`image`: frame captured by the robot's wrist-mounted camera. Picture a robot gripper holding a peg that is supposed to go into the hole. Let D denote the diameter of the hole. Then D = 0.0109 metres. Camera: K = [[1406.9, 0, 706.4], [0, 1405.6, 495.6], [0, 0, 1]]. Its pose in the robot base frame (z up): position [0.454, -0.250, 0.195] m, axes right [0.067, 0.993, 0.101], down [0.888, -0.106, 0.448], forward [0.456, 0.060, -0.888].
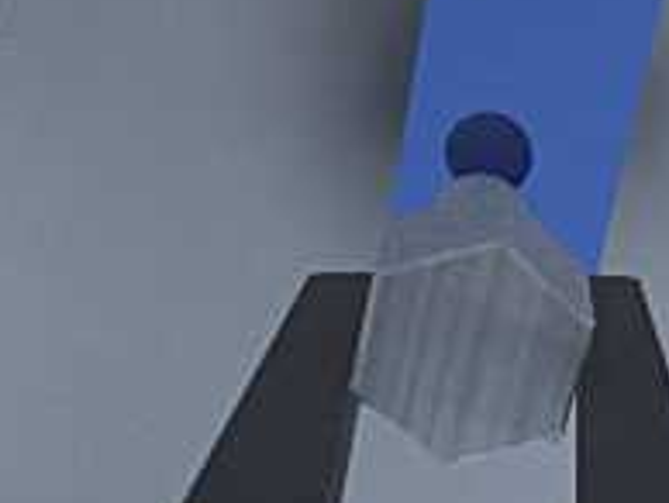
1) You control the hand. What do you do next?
It's lined up and straight, so guide it straight in.

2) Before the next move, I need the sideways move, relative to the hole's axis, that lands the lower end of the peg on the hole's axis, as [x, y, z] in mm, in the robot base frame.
[0.0, -0.2, 0.0]

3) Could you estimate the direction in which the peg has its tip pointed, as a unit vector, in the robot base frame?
[-0.01, -0.02, -1.00]

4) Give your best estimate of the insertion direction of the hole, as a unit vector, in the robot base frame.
[0.00, 0.00, -1.00]

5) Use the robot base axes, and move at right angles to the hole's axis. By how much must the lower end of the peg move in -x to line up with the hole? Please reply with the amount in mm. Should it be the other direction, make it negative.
0.0

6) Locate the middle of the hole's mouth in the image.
[488, 155]

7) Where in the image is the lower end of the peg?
[480, 219]

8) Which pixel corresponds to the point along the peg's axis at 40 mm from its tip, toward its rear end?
[472, 357]

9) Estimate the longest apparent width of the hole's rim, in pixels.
89 px

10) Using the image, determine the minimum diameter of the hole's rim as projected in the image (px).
84 px

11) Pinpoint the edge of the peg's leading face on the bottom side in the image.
[483, 255]

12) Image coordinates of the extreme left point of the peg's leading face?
[442, 220]

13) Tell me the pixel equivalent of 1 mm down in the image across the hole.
8.0

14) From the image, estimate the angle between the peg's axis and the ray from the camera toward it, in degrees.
16°

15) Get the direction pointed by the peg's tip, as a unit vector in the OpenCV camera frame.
[-0.12, -0.46, 0.88]

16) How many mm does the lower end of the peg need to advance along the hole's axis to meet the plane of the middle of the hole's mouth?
Unclear from nearly end-on: roughly 22 to 41 mm. A look from the side would help.

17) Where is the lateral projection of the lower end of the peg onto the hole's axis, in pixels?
[478, 219]

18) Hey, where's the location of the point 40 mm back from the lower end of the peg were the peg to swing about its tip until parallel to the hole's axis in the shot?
[460, 351]

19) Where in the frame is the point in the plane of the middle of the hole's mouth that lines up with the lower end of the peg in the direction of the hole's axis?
[490, 155]
